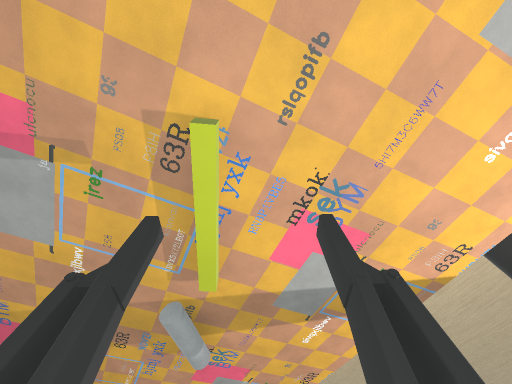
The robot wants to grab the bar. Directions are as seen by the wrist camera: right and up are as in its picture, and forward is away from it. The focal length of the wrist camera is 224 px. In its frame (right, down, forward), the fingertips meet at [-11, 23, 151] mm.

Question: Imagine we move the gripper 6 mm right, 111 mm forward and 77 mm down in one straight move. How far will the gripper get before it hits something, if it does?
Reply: All the way

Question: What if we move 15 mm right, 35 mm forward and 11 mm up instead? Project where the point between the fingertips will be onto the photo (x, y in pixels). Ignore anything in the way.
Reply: [260, 206]

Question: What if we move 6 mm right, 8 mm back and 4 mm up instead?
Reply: [248, 222]

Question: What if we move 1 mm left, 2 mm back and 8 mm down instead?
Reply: [237, 239]

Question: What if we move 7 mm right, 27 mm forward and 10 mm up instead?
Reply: [251, 207]

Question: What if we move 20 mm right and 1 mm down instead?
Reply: [268, 228]

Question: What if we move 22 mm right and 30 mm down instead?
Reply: [272, 270]

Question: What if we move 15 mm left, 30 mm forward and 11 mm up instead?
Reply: [223, 206]
